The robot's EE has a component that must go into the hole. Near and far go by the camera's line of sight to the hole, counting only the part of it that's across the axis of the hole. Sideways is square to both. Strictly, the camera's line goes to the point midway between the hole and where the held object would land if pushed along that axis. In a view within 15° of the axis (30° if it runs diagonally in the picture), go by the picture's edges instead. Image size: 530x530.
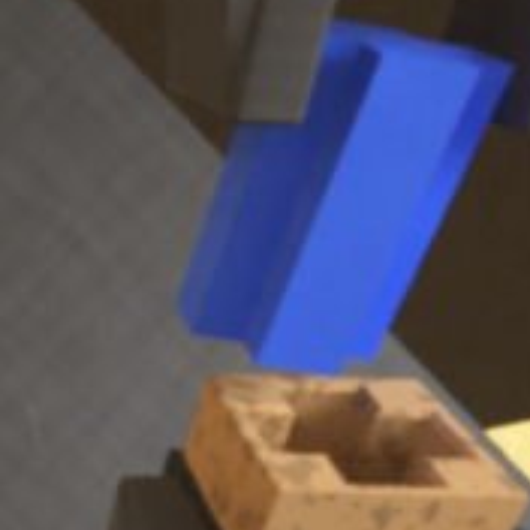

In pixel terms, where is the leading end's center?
[270, 331]
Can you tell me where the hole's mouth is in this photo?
[354, 430]
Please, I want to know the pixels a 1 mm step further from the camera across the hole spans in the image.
3.8
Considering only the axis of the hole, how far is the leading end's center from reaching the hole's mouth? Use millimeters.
4.8 mm
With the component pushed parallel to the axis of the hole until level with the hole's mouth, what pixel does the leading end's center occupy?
[259, 367]
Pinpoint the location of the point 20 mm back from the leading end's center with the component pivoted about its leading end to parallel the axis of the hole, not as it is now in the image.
[325, 164]
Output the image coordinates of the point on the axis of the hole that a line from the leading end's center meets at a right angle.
[370, 392]
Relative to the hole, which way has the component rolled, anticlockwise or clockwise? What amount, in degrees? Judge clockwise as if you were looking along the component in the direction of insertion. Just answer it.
4° clockwise
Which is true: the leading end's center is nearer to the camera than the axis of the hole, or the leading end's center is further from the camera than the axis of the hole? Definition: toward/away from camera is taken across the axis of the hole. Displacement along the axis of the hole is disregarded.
further
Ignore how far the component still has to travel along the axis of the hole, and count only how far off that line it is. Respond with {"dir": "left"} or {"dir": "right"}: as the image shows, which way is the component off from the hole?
{"dir": "left"}
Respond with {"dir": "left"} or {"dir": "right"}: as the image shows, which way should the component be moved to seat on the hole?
{"dir": "right"}
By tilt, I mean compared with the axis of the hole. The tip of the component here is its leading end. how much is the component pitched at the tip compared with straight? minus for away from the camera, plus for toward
+3°
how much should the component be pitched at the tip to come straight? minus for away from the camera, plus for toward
-3°
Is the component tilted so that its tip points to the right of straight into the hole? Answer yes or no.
no
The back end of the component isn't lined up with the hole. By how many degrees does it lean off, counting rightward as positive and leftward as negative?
+4°
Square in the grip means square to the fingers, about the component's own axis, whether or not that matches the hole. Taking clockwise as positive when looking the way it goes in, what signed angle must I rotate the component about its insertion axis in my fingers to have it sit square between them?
-7°
